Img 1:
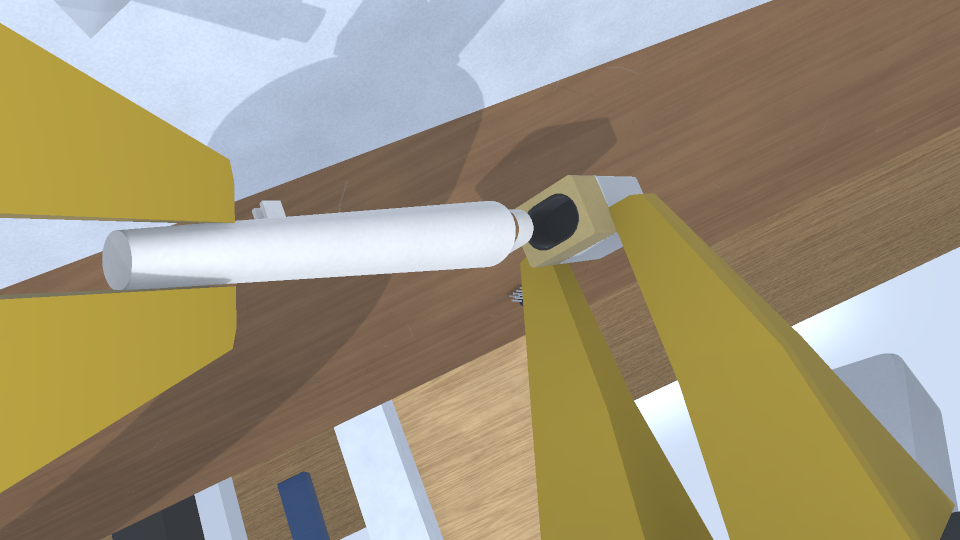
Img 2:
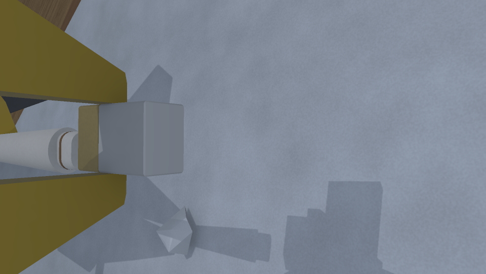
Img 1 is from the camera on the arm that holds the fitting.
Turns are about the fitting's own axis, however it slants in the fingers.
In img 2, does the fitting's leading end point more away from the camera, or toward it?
toward

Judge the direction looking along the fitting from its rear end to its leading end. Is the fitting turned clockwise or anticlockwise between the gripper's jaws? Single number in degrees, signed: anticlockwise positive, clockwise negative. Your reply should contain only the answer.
24

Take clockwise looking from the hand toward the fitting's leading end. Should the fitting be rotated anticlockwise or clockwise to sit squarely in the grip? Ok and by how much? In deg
24° clockwise

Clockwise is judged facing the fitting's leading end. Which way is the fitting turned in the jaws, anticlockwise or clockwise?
clockwise
